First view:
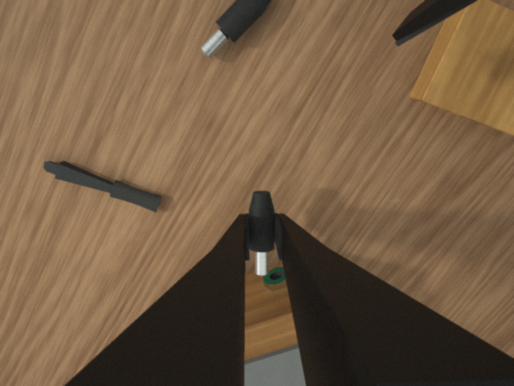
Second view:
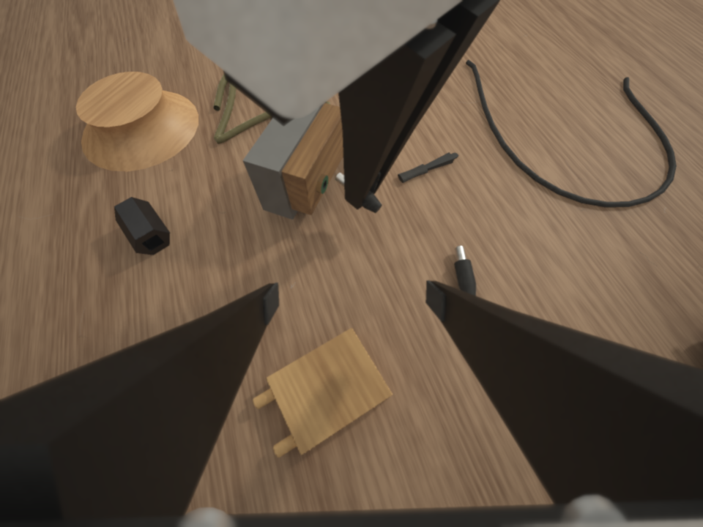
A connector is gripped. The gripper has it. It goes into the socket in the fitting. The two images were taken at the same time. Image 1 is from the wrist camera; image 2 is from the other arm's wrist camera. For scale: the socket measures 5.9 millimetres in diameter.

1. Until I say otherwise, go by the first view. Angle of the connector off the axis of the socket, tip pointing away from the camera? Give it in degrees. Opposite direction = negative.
-8
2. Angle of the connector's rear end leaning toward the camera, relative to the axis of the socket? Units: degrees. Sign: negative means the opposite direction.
-8
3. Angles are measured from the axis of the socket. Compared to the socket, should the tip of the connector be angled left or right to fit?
Right.
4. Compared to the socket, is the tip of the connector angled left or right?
Left.
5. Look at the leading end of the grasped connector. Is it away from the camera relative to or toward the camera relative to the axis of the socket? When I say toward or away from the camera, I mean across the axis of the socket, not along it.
Toward
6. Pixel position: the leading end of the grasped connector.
[262, 274]
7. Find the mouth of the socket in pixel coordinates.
[276, 275]
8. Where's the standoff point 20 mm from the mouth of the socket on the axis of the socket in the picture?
[261, 235]
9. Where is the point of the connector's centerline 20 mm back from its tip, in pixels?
[261, 225]
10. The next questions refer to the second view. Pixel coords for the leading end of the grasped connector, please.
[337, 175]
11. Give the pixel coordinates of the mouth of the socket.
[324, 184]
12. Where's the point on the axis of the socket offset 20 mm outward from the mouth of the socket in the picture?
[354, 193]
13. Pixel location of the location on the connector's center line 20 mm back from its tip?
[361, 195]
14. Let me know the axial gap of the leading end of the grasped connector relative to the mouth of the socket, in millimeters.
7
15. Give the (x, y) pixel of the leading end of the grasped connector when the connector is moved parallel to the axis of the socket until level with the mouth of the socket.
[326, 172]
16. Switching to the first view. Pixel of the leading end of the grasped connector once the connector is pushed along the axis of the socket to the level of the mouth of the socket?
[267, 287]
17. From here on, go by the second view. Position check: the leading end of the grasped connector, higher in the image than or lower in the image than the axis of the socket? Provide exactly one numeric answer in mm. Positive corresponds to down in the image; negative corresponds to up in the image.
-7
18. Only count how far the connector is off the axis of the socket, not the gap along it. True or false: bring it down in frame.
True
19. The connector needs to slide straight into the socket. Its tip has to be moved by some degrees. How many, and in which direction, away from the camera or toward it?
4 degrees, toward the camera.
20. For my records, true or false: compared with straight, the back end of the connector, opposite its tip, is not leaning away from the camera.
True
